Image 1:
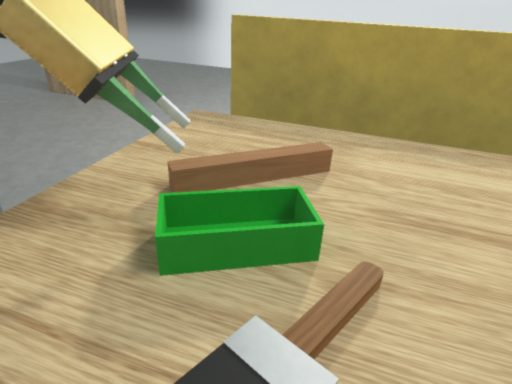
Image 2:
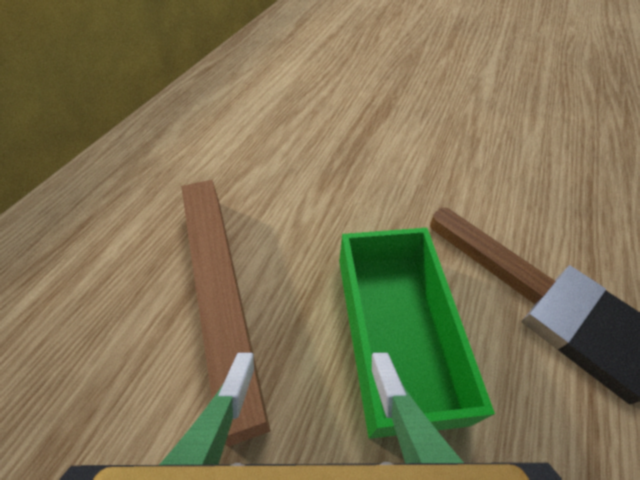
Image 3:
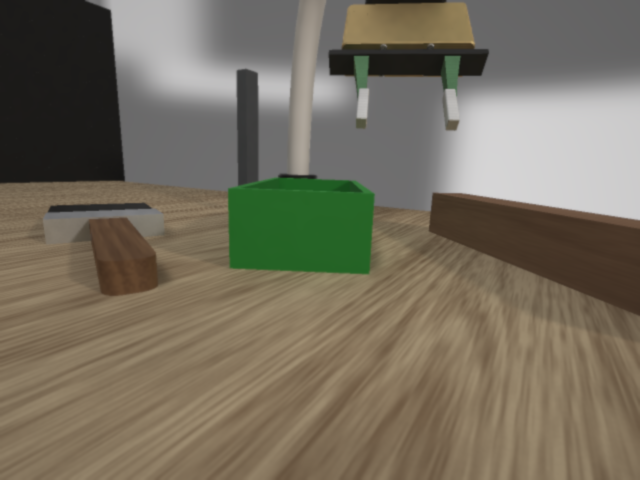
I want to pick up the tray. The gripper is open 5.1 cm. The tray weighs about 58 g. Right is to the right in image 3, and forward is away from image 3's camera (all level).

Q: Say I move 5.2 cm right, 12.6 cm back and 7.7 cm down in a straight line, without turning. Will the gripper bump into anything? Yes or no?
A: Yes
